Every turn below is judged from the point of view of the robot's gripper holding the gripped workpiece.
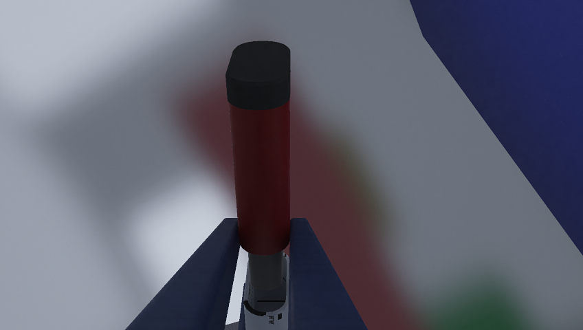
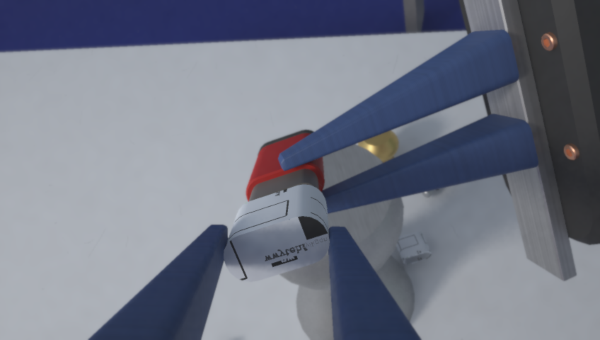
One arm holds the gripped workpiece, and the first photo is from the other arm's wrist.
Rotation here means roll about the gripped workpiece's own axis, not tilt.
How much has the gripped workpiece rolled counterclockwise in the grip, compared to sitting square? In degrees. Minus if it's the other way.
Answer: +20
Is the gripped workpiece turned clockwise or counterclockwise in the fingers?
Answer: Counterclockwise
